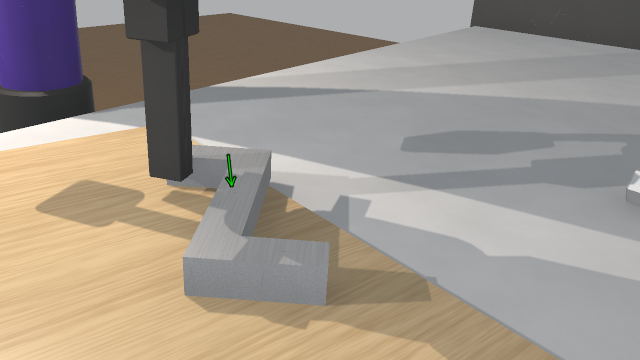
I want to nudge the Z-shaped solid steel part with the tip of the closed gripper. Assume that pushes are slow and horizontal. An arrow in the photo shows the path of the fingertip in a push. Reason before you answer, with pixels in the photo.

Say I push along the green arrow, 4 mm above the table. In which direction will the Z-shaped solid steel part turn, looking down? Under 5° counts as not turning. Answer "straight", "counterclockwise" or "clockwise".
Center of mass: (236, 209)
Path: (228, 155) to (231, 185)
The line of the push goes through the center of mass.
That leaves almost no lever to turn it.
Answer: straight
